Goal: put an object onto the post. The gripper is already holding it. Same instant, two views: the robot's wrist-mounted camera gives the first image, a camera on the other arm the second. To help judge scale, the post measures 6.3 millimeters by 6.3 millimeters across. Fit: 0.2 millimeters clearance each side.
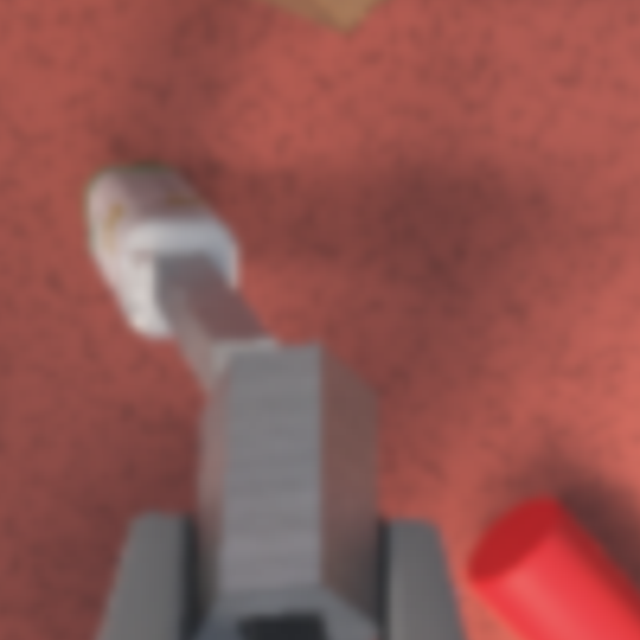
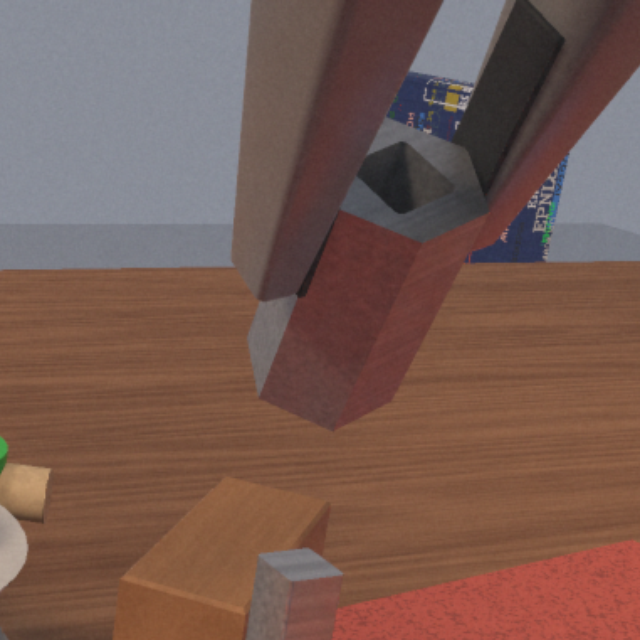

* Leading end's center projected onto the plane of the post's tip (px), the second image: (288, 552)
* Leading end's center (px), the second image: (317, 371)
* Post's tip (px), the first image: (246, 374)
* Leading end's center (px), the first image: (289, 399)
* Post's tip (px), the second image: (300, 564)
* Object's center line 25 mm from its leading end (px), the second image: (400, 180)
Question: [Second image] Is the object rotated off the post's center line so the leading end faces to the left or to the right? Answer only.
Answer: Left
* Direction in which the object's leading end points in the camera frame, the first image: [-0.02, -0.83, 0.56]
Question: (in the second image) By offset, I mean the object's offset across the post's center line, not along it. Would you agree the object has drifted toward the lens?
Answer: No
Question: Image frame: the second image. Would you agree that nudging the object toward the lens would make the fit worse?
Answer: No
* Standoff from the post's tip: 19.5 mm
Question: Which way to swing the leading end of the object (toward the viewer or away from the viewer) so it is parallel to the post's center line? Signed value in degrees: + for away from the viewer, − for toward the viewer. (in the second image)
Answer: -32
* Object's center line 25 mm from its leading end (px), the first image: (285, 634)
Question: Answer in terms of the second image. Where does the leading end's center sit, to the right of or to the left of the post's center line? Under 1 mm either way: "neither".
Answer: Left
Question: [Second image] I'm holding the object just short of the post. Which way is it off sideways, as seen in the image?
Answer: Left.
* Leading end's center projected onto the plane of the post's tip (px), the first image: (250, 345)
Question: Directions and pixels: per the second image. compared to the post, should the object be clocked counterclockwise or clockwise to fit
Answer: clockwise
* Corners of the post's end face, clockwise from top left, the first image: (212, 342), (278, 339), (279, 404), (214, 408)
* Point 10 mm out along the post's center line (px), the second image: (315, 472)
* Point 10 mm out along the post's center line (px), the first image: (265, 402)
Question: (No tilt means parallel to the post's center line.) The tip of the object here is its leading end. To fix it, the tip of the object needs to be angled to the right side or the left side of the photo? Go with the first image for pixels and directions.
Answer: It needs to be angled to the left side.
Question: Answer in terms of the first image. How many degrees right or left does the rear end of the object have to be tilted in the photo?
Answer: 11° right.
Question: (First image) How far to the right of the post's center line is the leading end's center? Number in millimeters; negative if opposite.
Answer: 0.4
